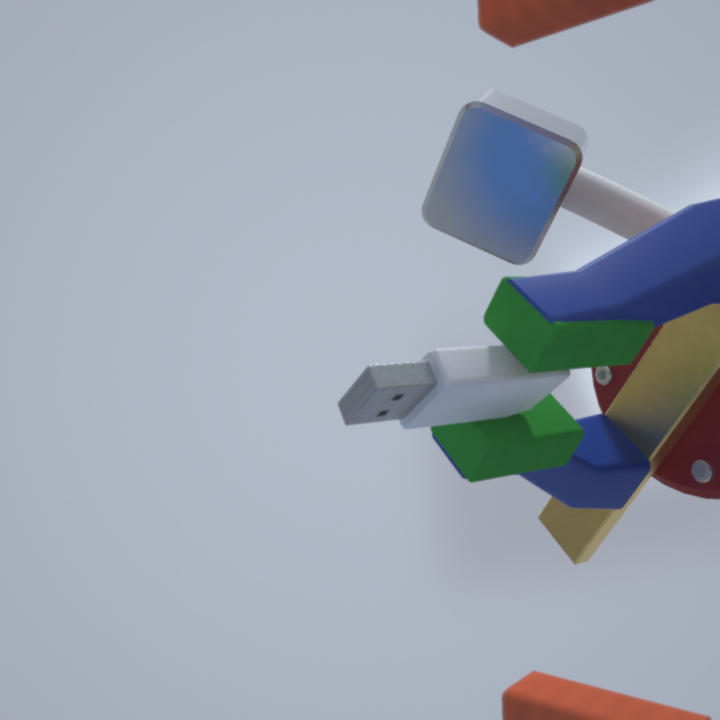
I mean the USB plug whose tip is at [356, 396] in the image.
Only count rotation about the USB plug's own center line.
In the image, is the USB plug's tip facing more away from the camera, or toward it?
Toward
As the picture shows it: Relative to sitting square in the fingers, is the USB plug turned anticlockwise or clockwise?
Clockwise
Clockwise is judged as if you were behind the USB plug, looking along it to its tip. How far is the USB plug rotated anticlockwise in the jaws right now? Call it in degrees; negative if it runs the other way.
18
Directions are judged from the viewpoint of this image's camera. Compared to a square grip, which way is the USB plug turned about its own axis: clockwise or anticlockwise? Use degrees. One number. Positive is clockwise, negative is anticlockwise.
18
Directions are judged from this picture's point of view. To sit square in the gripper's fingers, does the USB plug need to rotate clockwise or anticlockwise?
Anticlockwise
